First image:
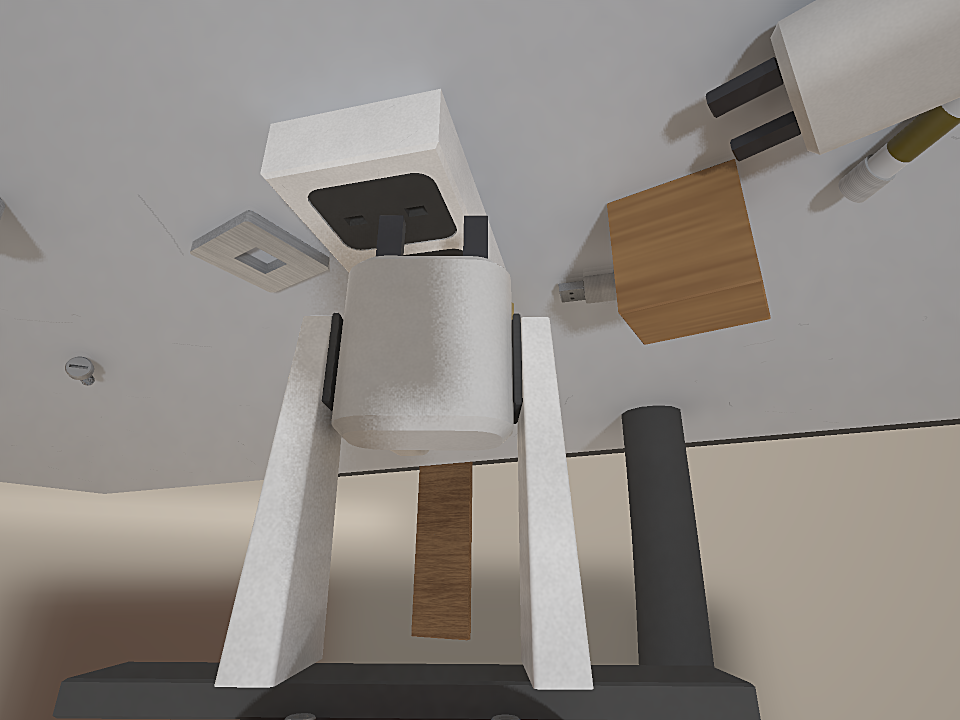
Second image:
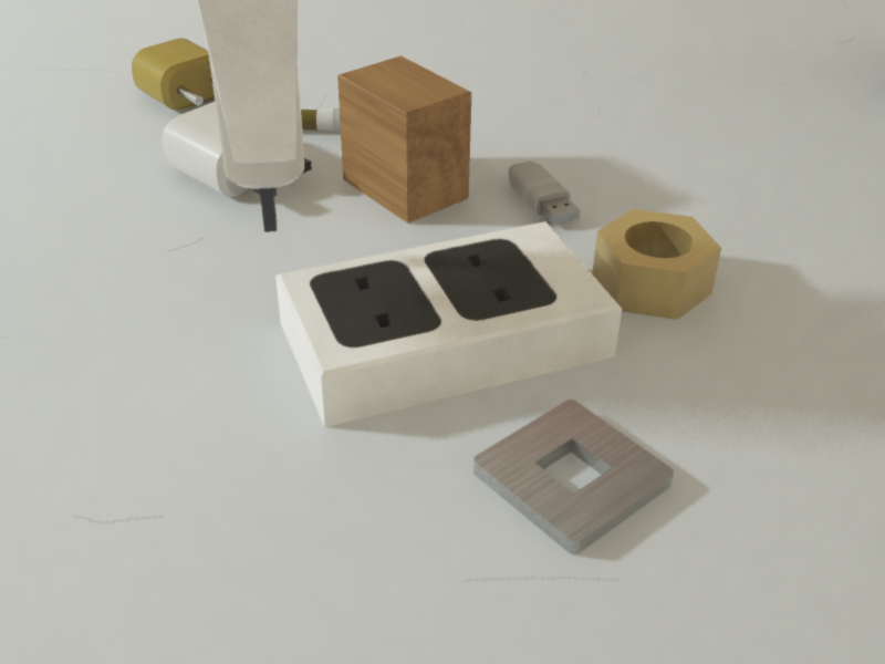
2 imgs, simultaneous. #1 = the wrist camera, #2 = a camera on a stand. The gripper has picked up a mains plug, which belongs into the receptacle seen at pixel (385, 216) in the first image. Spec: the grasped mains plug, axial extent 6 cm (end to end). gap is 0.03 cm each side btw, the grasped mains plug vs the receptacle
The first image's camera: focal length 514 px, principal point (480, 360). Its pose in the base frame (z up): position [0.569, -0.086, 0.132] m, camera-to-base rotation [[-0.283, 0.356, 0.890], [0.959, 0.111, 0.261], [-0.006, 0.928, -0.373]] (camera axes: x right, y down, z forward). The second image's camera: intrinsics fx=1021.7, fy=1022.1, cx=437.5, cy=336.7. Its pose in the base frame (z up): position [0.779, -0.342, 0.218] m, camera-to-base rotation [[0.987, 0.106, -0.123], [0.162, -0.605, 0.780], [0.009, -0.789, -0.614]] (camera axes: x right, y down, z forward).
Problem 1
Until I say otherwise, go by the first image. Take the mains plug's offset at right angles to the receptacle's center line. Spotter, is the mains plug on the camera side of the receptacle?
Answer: Yes

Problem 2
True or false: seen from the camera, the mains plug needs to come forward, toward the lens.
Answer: False

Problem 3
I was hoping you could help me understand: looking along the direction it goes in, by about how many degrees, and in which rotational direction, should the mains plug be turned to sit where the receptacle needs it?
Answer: 13° counterclockwise

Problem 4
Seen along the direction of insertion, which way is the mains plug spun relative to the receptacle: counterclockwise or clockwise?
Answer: It's spun clockwise.

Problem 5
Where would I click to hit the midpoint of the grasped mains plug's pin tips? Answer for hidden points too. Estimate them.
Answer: (434, 218)

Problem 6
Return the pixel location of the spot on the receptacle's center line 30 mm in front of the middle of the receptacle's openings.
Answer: (378, 293)

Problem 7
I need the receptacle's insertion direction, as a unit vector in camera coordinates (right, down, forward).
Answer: [0.01, -0.93, 0.37]

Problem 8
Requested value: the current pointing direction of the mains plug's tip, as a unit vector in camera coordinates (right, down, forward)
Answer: [0.01, -0.93, 0.37]

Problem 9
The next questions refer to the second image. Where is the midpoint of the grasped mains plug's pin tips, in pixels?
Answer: (270, 209)

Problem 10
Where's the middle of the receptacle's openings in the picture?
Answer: (373, 301)

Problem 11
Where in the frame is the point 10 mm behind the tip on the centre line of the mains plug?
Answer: (268, 182)

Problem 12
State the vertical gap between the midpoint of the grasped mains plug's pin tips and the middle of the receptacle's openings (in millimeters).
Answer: 24.8

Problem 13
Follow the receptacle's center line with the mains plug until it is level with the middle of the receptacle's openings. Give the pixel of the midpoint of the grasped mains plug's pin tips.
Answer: (277, 272)

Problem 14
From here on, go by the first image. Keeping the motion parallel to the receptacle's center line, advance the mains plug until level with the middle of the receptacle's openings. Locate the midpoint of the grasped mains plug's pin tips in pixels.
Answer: (437, 146)
